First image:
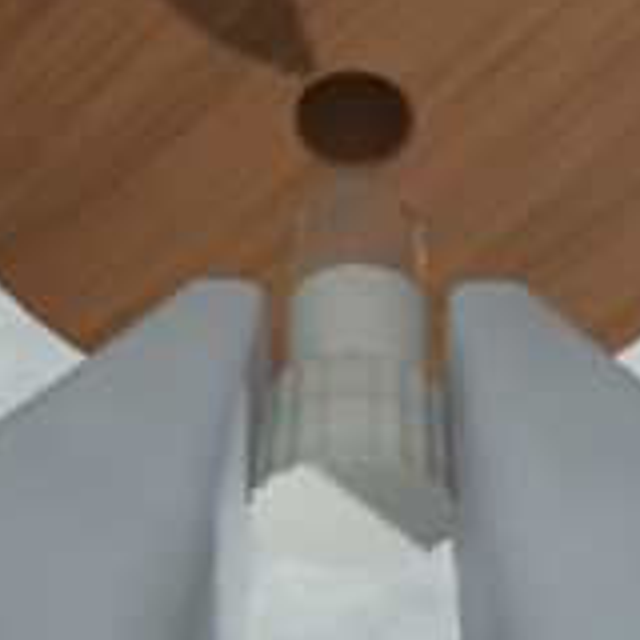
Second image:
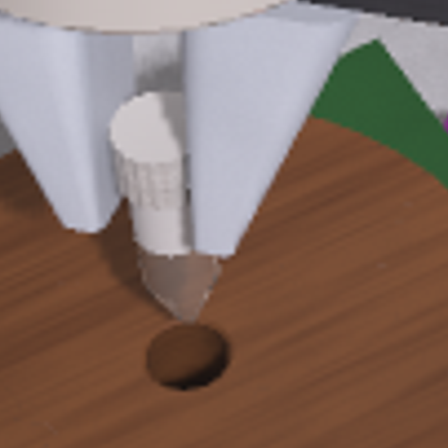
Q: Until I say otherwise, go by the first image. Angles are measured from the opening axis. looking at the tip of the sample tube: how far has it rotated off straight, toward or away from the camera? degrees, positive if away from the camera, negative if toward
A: +2°

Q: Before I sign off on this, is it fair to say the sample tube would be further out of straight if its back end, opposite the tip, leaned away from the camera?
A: No

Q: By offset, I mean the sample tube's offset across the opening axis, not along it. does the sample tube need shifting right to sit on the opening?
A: no

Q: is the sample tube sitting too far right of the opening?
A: yes
